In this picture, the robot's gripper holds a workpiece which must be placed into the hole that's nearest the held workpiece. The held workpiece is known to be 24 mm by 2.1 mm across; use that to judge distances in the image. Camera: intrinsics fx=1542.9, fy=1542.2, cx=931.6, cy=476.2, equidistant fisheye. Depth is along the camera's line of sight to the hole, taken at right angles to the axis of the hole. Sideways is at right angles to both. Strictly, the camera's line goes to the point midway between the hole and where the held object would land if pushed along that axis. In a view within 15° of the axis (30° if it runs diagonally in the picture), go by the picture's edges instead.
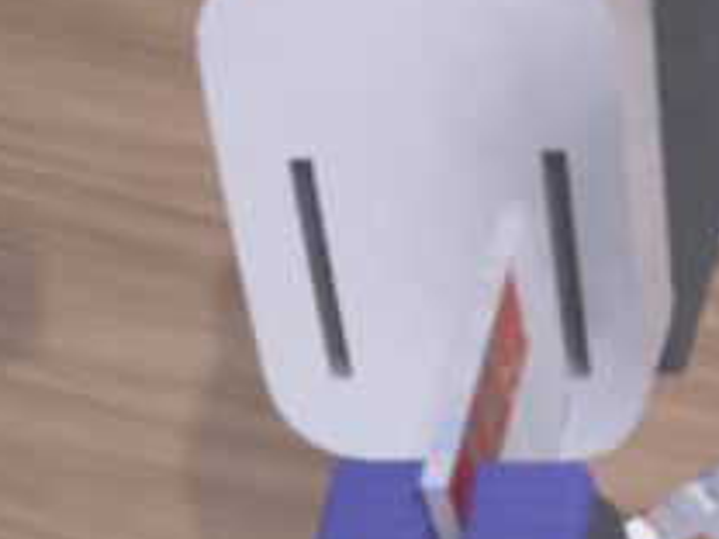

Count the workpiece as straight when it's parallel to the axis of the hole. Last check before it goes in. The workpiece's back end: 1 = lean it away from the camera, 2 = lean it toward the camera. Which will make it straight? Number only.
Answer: 2

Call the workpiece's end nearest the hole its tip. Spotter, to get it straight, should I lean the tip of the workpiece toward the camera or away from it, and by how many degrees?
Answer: Away from the camera, 11.9°

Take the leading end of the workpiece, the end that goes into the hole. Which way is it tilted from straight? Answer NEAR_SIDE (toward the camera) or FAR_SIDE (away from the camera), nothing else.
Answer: NEAR_SIDE

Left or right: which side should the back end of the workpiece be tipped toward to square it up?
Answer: Left

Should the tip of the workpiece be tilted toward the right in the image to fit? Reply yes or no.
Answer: yes

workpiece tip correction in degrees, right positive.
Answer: 7.2

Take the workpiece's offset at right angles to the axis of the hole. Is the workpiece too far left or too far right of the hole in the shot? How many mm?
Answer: Left, 0.8 mm

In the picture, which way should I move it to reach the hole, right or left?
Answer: right

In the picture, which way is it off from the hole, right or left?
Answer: left
